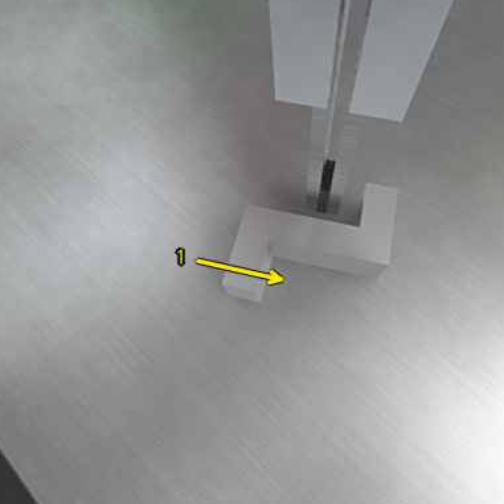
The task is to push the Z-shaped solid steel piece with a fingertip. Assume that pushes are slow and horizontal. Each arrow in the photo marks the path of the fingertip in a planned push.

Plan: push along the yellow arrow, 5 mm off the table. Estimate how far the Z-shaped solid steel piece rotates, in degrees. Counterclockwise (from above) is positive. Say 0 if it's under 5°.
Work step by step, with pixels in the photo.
The push goes from (198, 261) to (280, 279).
In the photo, it goes mostly right.
The center of mass is at (313, 242). Projected to the push's height, it's at (313, 247).
The push's line passes below the center of mass.
Pushing right, below the center of mass, turns it counterclockwise.
Answer: 13
